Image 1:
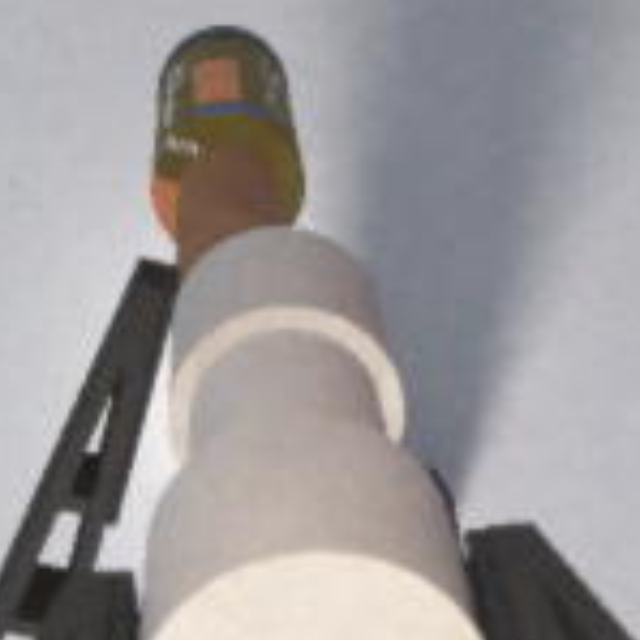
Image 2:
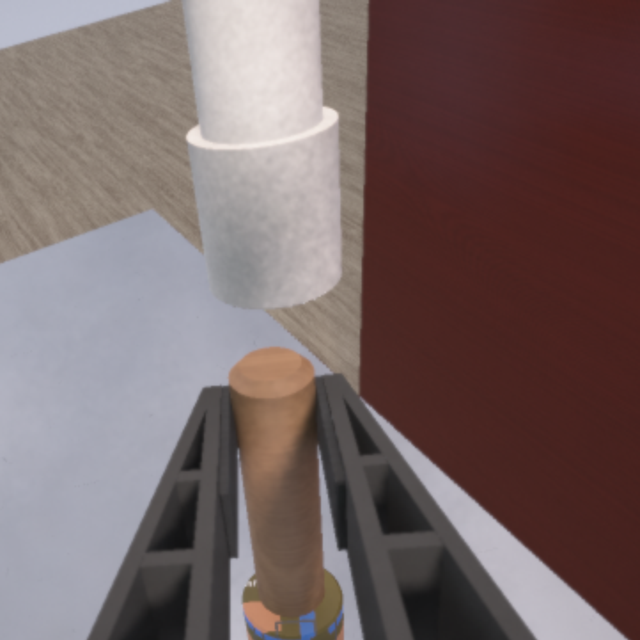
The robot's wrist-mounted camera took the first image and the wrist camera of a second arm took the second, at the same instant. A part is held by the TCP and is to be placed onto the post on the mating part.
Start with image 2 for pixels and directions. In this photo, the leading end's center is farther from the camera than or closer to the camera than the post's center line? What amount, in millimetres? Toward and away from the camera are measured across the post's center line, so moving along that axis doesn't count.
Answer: farther, 6.8 mm
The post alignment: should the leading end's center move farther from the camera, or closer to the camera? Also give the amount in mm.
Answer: closer, 6.8 mm
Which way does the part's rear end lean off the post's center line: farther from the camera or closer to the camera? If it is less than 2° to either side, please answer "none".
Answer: none
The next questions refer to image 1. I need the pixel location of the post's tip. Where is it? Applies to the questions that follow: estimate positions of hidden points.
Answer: [236, 341]
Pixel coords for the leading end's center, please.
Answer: [275, 327]
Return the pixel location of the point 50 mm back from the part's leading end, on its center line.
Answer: [298, 558]
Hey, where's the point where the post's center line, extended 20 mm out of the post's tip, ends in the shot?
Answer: [240, 413]
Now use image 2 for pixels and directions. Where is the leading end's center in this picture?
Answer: [274, 278]
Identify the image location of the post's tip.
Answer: [269, 363]
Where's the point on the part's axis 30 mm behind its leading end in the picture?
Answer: [256, 74]
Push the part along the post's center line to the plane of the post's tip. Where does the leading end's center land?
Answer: [279, 341]
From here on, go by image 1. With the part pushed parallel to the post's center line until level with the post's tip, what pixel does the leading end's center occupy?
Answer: [271, 289]
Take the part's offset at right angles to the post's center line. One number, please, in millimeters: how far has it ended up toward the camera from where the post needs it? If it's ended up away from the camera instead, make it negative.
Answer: +5.6 mm
